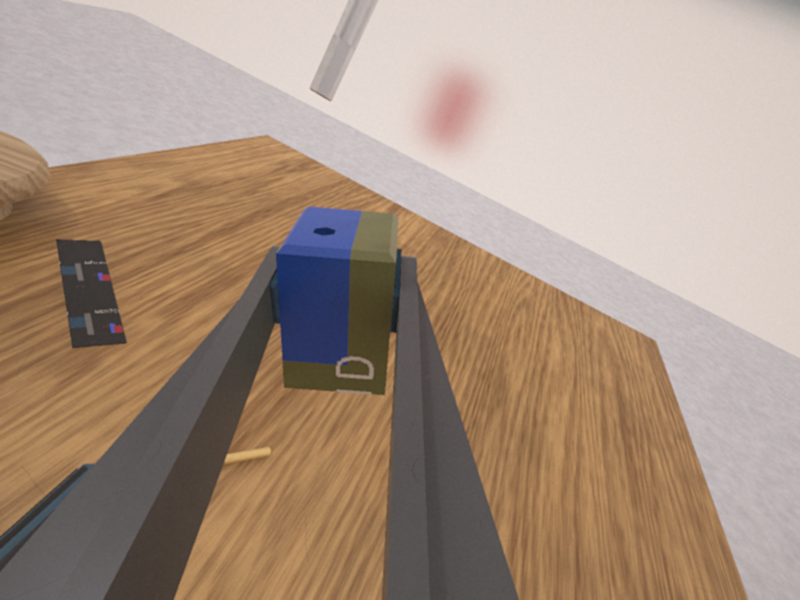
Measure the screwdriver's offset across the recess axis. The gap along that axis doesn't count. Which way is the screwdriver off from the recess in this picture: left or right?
left
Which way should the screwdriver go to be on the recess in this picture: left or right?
right
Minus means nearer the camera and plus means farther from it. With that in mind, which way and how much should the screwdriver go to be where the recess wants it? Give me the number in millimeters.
+2.4 mm
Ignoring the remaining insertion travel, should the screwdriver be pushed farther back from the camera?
Yes.
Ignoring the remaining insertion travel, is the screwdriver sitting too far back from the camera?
No.
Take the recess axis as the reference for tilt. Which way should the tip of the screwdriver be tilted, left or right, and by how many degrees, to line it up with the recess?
Right, 26 degrees
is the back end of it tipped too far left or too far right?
right
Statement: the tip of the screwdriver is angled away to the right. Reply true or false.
false
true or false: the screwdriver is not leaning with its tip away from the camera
true
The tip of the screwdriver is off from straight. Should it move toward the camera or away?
away
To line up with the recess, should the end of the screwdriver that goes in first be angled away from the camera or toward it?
away
